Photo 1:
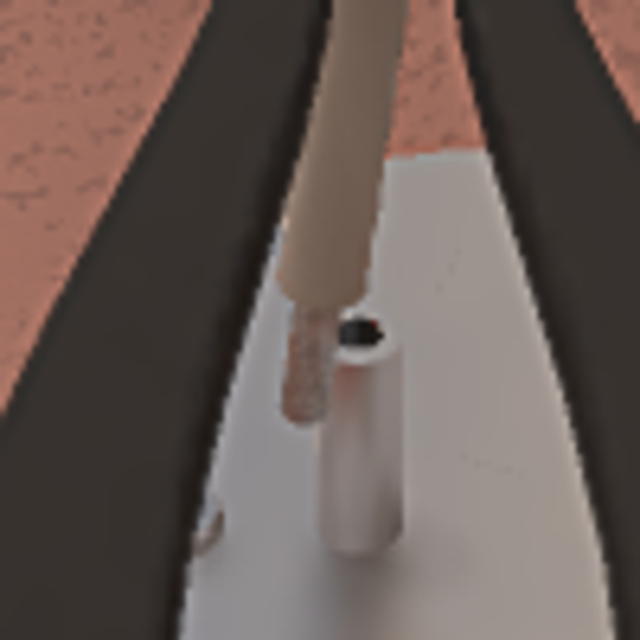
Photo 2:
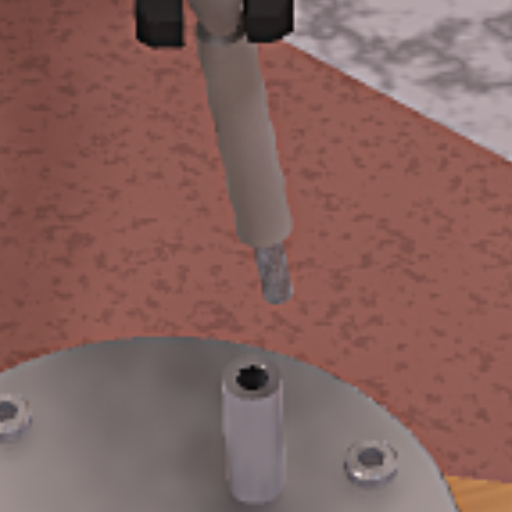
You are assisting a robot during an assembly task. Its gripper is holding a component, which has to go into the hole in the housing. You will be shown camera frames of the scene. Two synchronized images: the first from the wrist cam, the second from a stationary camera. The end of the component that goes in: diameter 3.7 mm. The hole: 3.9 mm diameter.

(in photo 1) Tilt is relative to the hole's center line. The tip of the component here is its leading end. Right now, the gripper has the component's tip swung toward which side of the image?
Left
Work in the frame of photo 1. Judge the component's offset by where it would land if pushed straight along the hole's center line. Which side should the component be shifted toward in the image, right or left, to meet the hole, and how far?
Right, 4.3 mm
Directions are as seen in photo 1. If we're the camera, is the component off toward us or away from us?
toward us
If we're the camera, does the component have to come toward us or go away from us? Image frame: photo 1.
away from us
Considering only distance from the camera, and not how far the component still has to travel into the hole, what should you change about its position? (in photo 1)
Move it farther from the camera
